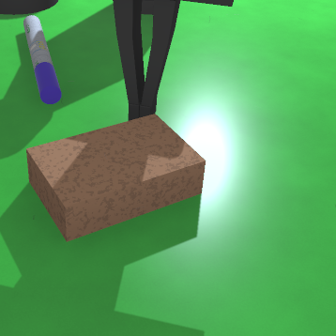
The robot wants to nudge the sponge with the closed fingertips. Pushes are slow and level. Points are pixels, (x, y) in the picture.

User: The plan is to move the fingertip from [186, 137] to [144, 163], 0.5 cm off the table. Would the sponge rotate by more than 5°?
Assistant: No
